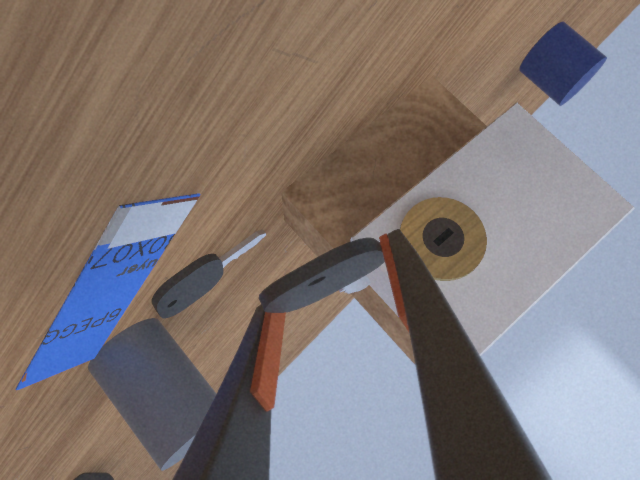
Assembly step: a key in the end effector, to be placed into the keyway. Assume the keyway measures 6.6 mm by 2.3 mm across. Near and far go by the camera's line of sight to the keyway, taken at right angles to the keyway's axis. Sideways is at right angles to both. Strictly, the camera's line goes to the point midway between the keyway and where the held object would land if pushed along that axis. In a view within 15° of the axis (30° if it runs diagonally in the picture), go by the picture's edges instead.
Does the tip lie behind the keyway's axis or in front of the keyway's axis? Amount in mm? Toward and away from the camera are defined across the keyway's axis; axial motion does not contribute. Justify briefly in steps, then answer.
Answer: Tip at (361, 286), keyway at (443, 237)
Gap along the axis ≈ 6.9 mm
Pushed straight in, it lands at (359, 292)
Its miss has a component of 87.6 px toward the viewer
Scale that way ≈ 3.27 px/mm
Offset = 87.6 / 3.27 = 26.8 mm
Answer: 26.8 mm in front

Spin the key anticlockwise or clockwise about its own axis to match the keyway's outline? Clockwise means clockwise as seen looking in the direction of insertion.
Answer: anticlockwise

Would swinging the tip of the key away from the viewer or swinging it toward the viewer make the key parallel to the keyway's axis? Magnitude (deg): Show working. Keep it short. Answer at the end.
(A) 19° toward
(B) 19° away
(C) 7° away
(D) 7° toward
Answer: Tip at (361, 286)
30 mm back along its center line: (330, 278)
If it were straight, that would be at (373, 250)
The difference has a component of 41.9 px toward the viewer
At about 4.3 px/mm, that's 41.9 / 4.3 = 9.7 mm
Its back end leans asin(9.7 / 30) = 19° that way, so its tip points away from the viewer
Answer: A

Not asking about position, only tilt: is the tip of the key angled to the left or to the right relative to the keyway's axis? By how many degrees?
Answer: 10° right

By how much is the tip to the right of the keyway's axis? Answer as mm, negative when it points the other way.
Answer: -14.2

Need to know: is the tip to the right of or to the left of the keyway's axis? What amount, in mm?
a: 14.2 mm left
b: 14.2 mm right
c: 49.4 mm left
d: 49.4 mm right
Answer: a

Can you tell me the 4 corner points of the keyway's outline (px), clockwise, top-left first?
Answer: (432, 241), (448, 227), (454, 233), (438, 246)

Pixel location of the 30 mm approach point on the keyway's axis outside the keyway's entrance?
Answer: (470, 194)

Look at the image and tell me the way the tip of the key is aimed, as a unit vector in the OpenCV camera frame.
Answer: [0.29, 0.13, 0.95]

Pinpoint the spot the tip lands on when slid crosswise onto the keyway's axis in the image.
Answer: (448, 228)

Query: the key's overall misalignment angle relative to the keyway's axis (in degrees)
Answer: 22
